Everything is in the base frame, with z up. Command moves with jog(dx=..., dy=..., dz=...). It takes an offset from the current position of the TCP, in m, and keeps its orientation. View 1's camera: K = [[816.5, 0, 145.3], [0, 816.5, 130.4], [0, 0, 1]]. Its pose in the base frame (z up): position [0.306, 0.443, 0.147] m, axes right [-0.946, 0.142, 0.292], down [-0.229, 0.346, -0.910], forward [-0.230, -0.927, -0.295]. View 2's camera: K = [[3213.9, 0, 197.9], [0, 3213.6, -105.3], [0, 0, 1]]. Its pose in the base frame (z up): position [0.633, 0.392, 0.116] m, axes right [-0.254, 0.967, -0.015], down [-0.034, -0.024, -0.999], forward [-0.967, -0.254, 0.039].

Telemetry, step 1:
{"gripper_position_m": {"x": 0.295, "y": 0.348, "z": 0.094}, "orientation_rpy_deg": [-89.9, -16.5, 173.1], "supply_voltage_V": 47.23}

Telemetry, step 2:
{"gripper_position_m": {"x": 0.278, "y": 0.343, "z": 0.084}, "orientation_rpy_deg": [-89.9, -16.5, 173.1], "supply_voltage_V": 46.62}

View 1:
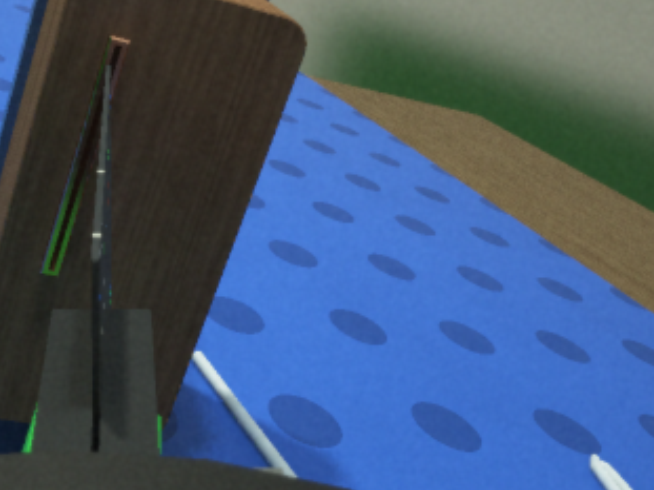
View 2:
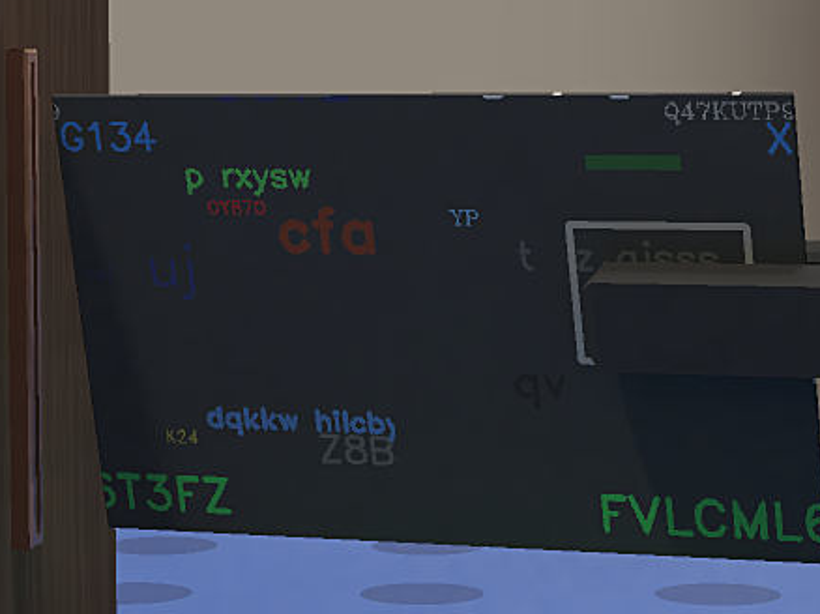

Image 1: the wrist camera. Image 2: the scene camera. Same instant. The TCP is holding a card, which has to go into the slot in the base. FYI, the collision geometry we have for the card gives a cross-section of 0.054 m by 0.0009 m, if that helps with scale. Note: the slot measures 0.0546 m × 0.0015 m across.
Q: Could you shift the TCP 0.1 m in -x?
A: jog(dx=-0.100, dy=0.000, dz=0.000)
